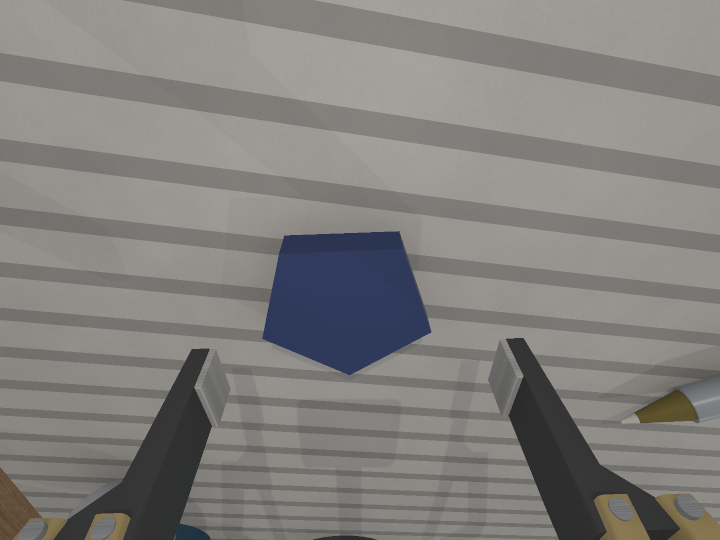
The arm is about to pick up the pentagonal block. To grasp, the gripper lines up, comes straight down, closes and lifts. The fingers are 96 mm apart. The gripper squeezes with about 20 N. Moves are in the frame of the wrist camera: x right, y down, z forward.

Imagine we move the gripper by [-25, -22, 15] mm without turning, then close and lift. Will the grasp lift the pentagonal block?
No
